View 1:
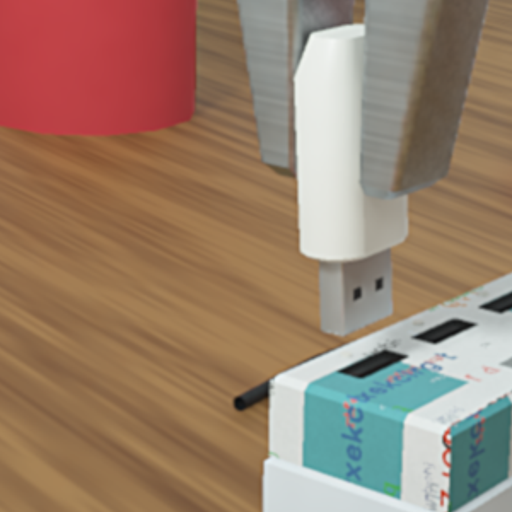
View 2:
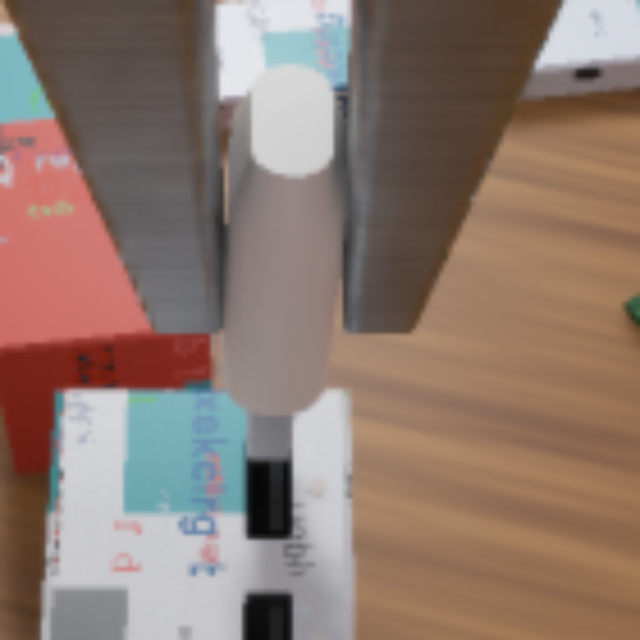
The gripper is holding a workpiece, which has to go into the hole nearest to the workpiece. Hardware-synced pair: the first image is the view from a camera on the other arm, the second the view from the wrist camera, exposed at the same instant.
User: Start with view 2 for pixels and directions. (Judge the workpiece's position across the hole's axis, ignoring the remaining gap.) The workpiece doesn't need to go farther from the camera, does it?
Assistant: No, it doesn't.
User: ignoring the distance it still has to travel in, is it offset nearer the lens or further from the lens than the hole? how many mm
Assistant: further from the lens, 4.4 mm
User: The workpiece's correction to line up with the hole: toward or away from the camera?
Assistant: Toward
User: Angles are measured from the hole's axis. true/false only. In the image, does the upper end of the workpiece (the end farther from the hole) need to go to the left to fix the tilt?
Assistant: true
